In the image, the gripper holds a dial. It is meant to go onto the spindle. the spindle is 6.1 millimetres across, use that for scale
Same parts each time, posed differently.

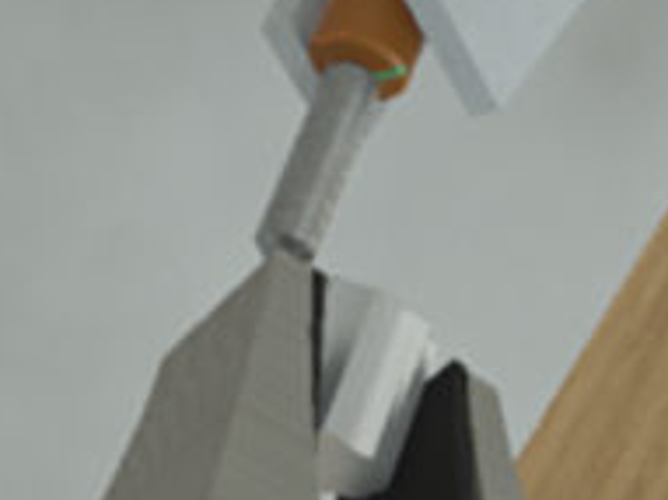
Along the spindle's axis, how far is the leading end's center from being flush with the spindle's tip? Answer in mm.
1.9 mm

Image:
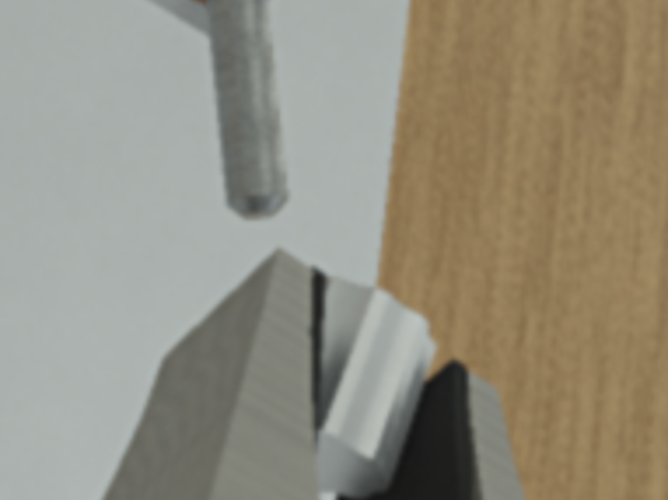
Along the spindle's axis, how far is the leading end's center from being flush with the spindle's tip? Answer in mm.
11.3 mm
